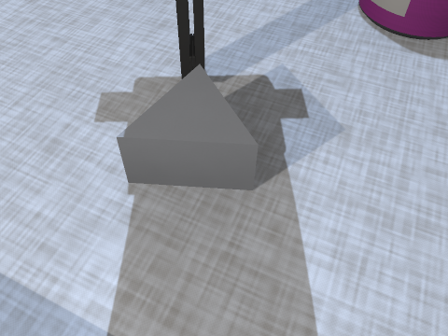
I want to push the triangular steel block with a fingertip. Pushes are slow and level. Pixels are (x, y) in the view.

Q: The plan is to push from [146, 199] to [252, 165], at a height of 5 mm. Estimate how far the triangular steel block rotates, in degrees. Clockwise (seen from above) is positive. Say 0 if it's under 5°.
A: -18

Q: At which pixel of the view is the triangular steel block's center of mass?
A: [192, 136]

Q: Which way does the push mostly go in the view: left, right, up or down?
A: right
